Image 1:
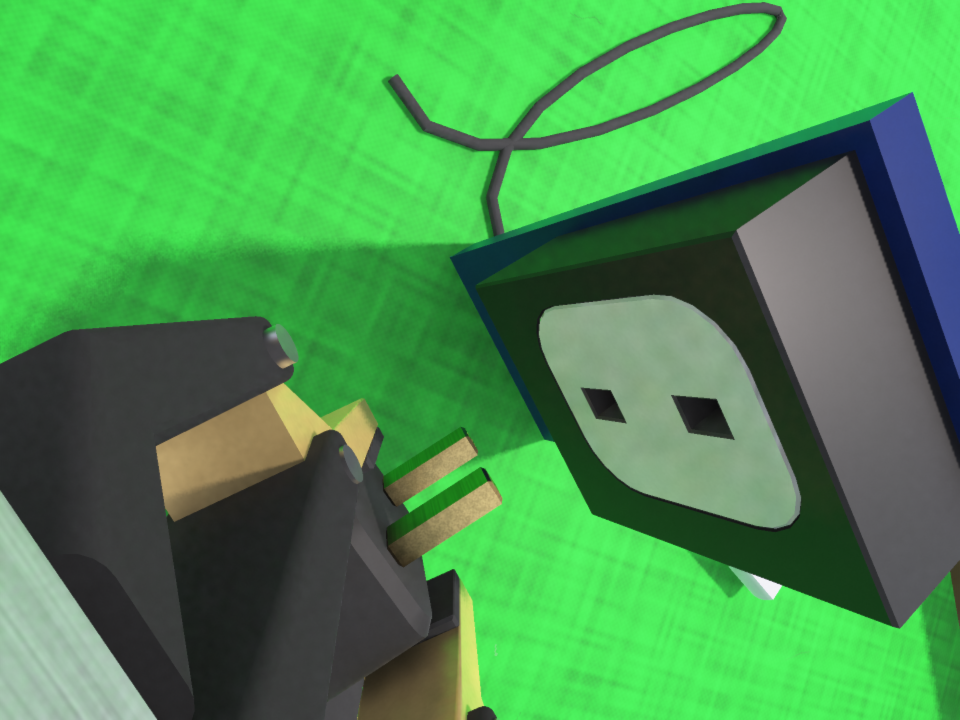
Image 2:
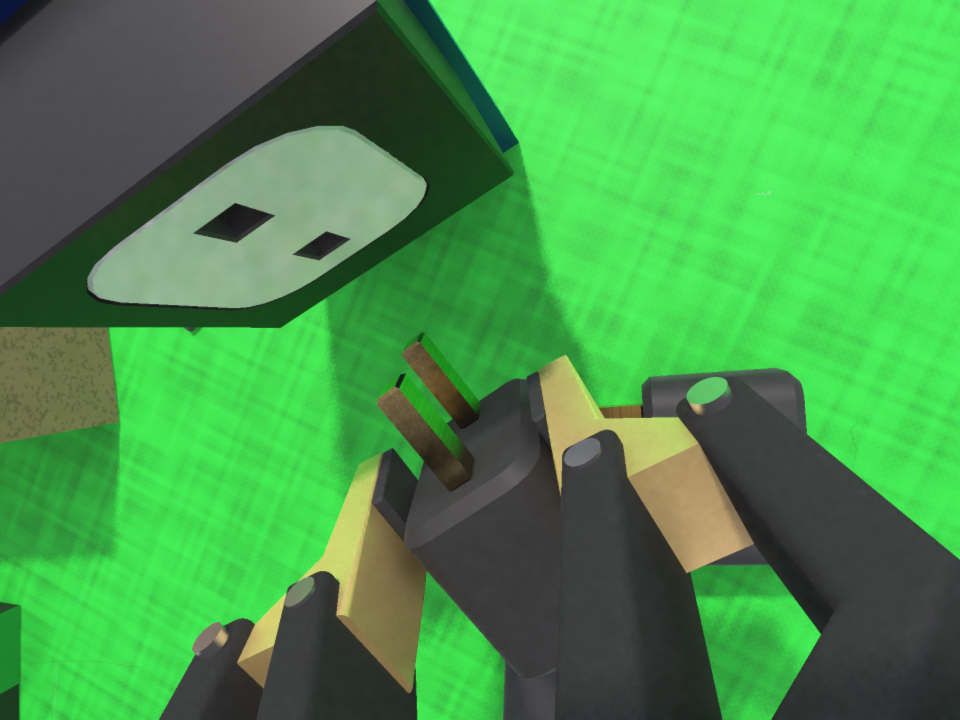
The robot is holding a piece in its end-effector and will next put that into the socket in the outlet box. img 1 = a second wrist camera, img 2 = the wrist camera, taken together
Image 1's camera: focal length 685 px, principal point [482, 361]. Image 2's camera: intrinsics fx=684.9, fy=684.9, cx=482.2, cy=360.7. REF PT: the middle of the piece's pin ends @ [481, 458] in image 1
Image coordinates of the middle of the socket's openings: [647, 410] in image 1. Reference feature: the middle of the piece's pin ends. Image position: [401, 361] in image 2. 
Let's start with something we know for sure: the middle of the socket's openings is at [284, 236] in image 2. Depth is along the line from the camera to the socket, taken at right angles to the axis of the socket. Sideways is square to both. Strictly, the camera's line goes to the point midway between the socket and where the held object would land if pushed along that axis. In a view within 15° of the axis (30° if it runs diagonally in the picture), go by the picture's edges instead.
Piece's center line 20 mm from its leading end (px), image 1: [375, 526]
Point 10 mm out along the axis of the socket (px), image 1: [597, 448]
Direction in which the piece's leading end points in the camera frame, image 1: [0.84, -0.54, 0.04]
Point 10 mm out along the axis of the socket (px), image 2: [321, 302]
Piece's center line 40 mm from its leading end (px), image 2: [548, 543]
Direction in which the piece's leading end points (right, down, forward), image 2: [-0.60, -0.77, -0.22]
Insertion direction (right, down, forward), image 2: [-0.50, -0.87, 0.07]
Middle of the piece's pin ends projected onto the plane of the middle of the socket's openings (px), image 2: [342, 256]
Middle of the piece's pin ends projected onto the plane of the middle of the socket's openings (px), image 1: [569, 395]
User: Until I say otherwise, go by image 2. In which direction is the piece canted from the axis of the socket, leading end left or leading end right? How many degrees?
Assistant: Left, 9.9°
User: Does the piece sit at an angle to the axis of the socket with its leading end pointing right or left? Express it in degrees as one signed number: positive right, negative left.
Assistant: -9.9
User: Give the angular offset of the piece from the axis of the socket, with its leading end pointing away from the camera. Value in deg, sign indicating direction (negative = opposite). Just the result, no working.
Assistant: -16.0
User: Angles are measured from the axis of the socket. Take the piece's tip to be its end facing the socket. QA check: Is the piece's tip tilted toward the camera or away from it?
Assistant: The tip is tilted 16.0° toward the camera.
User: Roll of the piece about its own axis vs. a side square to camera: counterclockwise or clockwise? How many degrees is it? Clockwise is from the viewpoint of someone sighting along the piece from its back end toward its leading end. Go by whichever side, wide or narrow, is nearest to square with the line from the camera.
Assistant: Counterclockwise, 18.5°
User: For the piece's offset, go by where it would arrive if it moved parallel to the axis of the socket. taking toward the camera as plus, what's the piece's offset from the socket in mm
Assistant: -19.2 mm
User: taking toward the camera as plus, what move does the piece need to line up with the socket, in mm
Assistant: +19.2 mm
